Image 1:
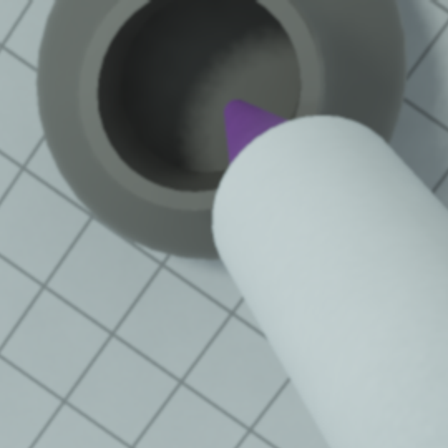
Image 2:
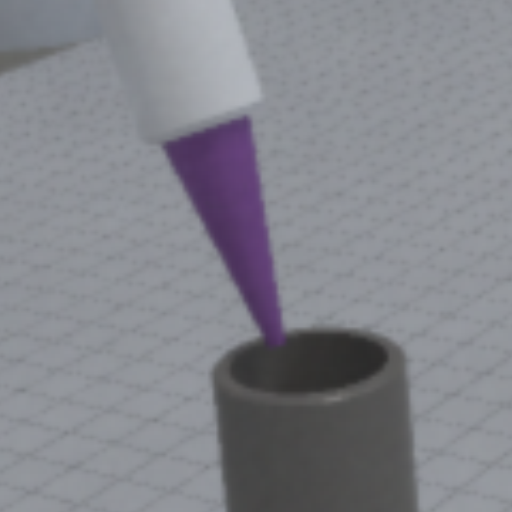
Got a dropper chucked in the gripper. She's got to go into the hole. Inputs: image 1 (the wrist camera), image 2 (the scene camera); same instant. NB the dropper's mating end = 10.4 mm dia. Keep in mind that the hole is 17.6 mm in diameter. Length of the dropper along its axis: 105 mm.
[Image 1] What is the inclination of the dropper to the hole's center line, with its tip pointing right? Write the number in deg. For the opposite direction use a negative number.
-14

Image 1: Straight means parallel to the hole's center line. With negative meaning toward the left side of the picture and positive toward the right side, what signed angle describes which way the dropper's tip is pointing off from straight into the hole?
-14°

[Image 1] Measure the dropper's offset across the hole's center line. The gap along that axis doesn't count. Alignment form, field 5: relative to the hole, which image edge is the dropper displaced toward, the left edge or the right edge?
Right edge

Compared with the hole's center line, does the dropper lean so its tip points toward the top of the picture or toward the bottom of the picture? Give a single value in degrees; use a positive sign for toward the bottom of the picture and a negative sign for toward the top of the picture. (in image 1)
-14

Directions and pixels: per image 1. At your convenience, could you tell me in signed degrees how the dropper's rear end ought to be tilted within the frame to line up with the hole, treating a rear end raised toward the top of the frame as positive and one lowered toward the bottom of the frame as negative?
+14°

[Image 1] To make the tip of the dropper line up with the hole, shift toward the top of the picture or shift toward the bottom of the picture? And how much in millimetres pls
Up, 1.7 mm

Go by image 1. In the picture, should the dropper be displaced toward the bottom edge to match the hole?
No
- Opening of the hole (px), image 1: (197, 90)
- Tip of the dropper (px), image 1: (236, 111)
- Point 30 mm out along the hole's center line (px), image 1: (177, 103)
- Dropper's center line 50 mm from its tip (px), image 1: (398, 333)
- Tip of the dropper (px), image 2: (276, 344)
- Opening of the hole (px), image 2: (308, 362)
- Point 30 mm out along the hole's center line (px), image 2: (283, 99)
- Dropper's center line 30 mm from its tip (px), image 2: (190, 86)
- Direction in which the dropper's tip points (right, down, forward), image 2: [0.32, 0.95, 0.01]
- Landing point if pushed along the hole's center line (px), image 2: (278, 358)
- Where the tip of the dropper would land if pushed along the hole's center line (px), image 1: (236, 110)
